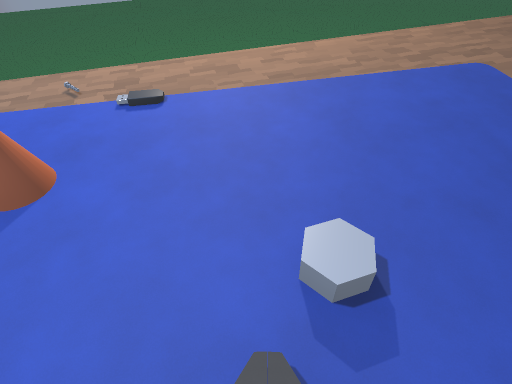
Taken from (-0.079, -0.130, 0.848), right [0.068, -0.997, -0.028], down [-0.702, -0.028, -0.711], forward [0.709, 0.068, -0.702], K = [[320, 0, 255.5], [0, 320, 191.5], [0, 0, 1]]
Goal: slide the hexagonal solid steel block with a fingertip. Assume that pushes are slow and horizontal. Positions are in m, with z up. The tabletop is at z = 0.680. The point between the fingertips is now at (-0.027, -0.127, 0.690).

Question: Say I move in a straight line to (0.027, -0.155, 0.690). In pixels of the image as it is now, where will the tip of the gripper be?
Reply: (320, 258)

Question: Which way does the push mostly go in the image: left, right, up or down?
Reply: up

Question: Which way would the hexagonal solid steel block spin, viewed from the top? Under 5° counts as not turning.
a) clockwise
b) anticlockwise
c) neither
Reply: a

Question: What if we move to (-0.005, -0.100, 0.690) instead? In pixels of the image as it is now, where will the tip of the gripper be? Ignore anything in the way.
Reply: (216, 306)
